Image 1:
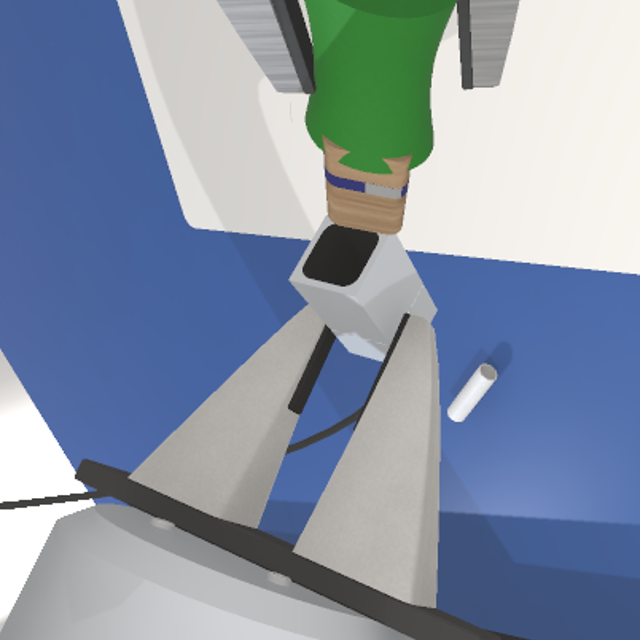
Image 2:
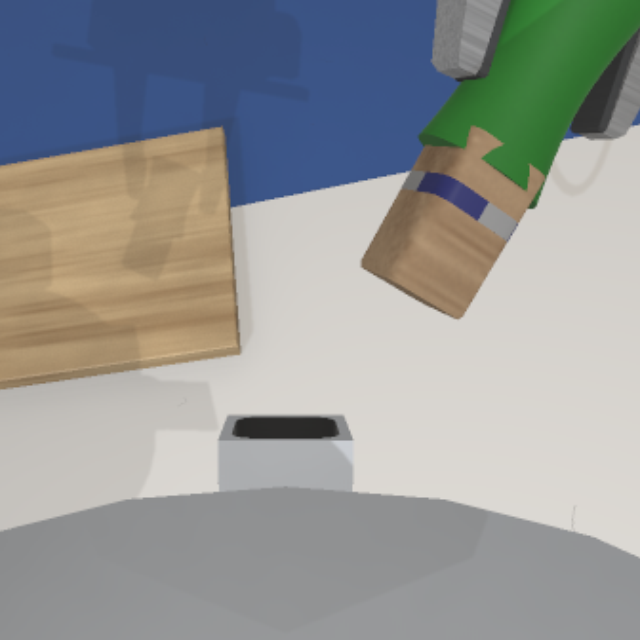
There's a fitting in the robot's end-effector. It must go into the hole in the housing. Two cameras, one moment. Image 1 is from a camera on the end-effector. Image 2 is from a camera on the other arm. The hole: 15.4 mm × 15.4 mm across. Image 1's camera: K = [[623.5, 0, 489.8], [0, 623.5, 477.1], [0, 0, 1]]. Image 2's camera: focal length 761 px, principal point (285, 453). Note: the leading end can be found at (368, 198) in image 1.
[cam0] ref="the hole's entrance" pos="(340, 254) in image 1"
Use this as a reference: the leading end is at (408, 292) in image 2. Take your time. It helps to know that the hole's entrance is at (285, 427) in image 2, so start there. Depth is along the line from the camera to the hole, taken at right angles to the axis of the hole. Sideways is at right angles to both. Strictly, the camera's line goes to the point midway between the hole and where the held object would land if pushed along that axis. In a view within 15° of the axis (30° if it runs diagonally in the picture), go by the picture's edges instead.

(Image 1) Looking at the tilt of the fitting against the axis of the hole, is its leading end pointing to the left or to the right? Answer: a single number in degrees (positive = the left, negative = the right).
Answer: 17
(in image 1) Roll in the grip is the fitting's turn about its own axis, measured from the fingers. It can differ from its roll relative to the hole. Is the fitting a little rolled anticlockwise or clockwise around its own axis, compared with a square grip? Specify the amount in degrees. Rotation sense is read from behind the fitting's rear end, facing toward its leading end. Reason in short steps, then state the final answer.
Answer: Across its leading end, its midline runs from (332, 191) to (402, 205)
Square in the fingers, that would run from (332, 195) to (403, 202)
So it's rolled about 6° clockwise
Answer: 6° clockwise
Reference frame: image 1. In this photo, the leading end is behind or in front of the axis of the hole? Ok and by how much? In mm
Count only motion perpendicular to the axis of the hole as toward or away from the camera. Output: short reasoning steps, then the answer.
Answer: Image 1: leading end at (368, 198), hole at (340, 254)
Image 2: leading end at (408, 292), hole at (285, 427)
Let g be the gap along the axis, d the offset away from image 1's camera, and s the offset to the right in image 1
s ≈ 10.7 mm
In image 1 it looks 5.1 mm out along the axis: 0.75 g + 0.66 d - 0.03 s = 5.1
In image 2 it looks 17.5 mm across the axis (right is positive): -0.8 d + 0.6 s = 17.5
Solving: g = 19.4 mm, d = -13.8 mm
Answer: 13.8 mm in front
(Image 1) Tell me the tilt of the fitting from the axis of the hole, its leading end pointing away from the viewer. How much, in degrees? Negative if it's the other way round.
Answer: 24
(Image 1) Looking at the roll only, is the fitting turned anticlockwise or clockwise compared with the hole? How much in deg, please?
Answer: 19° anticlockwise
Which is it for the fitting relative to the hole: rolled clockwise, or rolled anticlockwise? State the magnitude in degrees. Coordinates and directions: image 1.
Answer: 19° anticlockwise
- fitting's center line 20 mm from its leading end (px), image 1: (371, 122)
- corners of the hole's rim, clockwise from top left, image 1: (328, 221), (383, 232), (352, 289), (297, 275)
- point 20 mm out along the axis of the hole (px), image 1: (292, 185)
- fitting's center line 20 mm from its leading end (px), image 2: (483, 162)
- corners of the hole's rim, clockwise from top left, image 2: (237, 417), (334, 417), (341, 438), (230, 438)
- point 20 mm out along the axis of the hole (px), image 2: (285, 289)
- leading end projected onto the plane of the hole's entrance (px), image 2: (403, 426)
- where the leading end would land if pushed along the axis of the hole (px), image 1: (406, 267)
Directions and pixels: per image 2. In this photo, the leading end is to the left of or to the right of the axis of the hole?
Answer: right
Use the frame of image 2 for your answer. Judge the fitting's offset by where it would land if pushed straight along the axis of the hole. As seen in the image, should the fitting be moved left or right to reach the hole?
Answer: Left
